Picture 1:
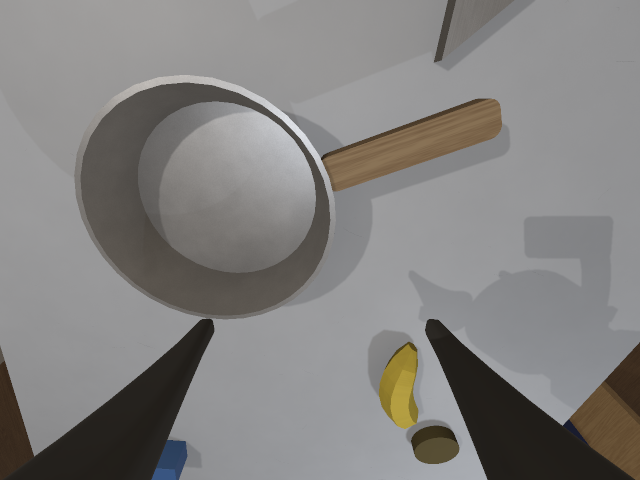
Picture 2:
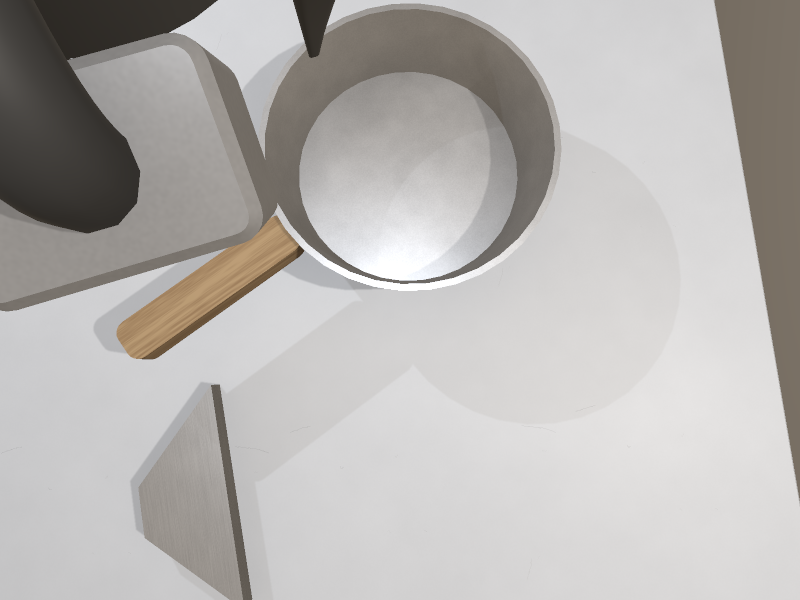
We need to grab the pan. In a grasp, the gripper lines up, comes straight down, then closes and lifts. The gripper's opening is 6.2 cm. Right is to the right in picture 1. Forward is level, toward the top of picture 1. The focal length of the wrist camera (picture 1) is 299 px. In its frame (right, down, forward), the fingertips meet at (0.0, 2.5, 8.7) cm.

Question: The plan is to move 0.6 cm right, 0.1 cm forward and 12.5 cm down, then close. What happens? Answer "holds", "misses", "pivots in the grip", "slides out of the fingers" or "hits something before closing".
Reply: slides out of the fingers
